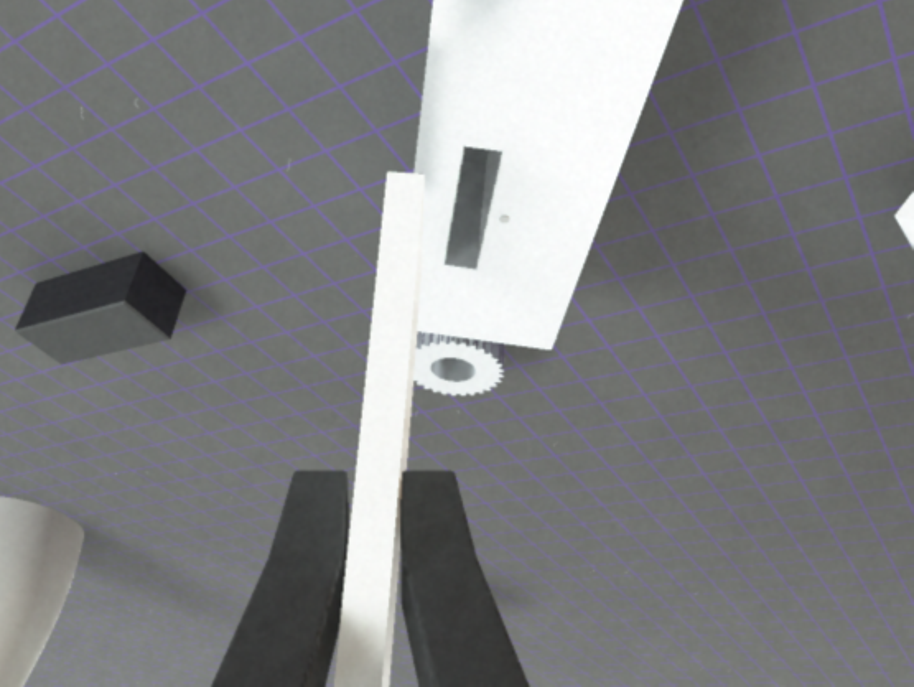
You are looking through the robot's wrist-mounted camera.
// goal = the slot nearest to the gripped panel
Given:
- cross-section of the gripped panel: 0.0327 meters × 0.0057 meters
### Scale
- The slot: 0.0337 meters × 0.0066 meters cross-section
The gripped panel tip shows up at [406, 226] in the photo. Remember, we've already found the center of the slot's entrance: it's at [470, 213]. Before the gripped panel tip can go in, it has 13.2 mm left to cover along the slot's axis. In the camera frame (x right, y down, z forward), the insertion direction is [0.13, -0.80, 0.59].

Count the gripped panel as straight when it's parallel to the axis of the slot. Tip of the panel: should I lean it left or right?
Right.
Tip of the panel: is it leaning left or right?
Left.
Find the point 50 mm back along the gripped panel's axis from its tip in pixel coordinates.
[379, 520]
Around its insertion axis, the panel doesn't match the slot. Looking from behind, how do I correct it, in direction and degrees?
Clockwise by 3°
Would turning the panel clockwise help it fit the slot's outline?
Yes.
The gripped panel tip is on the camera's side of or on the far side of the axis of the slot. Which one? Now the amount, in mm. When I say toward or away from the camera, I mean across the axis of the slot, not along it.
camera's side, 9.8 mm
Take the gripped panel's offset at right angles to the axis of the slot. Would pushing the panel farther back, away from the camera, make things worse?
No
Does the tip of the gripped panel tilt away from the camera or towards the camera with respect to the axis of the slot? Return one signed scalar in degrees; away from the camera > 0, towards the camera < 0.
-10
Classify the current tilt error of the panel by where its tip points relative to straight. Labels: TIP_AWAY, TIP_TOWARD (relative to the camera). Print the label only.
TIP_TOWARD
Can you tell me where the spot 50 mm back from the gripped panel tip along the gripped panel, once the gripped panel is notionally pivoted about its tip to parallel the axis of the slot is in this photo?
[363, 499]
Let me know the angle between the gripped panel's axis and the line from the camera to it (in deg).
60 deg
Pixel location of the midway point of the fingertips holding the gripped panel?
[374, 497]
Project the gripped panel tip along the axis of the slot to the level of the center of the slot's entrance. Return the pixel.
[415, 170]
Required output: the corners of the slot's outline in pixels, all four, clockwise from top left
[464, 147], [502, 152], [476, 270], [443, 266]
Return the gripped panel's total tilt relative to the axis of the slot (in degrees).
11 deg
